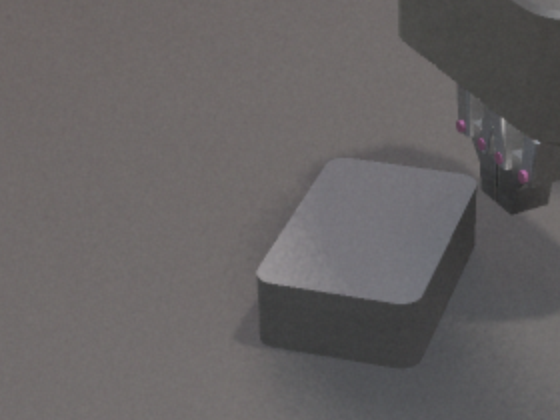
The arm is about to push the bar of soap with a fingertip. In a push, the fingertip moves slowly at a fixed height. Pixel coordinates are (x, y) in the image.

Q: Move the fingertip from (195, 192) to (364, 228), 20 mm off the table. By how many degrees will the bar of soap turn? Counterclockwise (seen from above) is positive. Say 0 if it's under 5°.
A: -11
